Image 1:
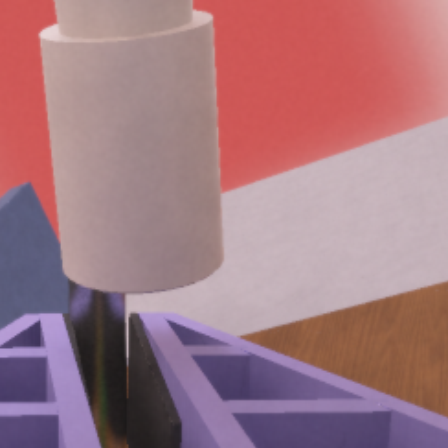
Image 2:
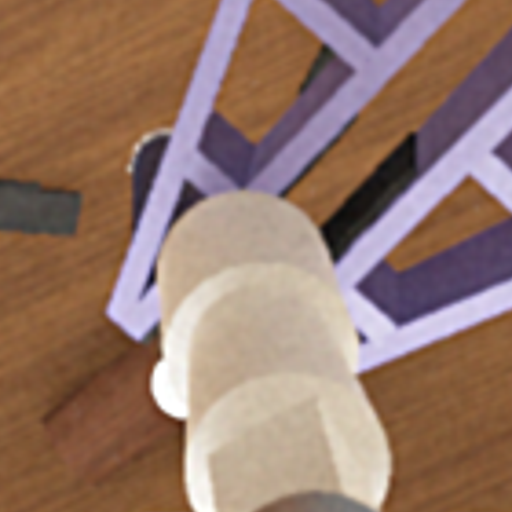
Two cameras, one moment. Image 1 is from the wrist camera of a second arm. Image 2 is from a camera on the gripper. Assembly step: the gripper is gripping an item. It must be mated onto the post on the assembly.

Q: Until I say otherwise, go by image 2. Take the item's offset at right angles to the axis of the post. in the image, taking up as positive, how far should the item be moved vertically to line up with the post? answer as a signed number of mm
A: -10.8 mm

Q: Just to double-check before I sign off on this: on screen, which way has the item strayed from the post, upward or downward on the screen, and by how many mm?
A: Upward, 10.8 mm

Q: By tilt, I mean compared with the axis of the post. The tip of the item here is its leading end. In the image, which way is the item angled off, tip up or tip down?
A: Tip up

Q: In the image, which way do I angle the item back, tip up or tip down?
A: Tip down

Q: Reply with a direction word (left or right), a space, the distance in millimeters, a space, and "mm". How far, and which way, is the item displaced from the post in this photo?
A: right 4.7 mm

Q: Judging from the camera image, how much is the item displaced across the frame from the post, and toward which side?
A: 4.7 mm toward the right
